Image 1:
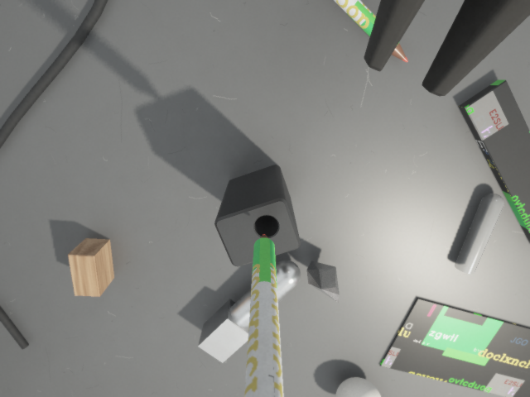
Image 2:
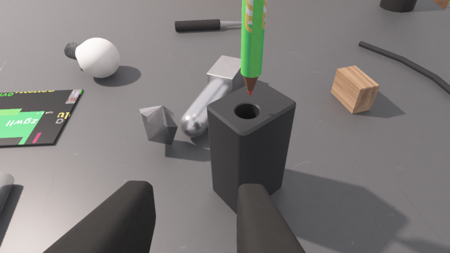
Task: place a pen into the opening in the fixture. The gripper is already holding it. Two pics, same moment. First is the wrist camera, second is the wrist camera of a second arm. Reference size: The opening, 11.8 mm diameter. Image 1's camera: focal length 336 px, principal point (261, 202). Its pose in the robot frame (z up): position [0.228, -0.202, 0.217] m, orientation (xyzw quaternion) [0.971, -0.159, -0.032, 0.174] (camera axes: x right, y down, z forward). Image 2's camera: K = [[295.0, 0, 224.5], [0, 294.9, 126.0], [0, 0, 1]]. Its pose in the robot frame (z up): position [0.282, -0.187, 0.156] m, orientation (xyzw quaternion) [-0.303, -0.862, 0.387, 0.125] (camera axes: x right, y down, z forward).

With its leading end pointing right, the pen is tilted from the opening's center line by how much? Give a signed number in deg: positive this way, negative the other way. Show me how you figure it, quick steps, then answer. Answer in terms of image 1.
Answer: Leading end at (264, 234)
50 mm back along its center line: (264, 302)
If it were straight, that would be at (264, 302)
The difference has a component of 0.2 px left
At about 3.08 px/mm, that's 0.2 / 3.08 = 0.1 mm
Its back end leans asin(0.1 / 50) = 0° that way
Final answer: 0

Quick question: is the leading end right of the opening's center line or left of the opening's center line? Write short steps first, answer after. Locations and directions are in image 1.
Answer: Leading end at (264, 234), opening at (266, 226)
Gap along the axis ≈ 8.9 mm
Pushed straight in, it lands at (264, 226)
Its miss has a component of 2.2 px left
Scale that way ≈ 2.05 px/mm
Offset = 2.2 / 2.05 = 1.1 mm
Final answer: left

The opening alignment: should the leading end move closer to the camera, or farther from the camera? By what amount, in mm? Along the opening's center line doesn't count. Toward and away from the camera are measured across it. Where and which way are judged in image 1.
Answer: 0.0 mm
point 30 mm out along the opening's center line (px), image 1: (266, 257)
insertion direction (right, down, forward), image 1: [0.01, -0.35, 0.94]
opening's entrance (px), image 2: (247, 110)
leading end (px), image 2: (250, 94)
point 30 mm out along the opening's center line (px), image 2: (249, 53)
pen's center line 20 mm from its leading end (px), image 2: (251, 55)
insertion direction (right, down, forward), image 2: [0.02, 0.74, 0.67]
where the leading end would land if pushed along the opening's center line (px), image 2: (249, 109)
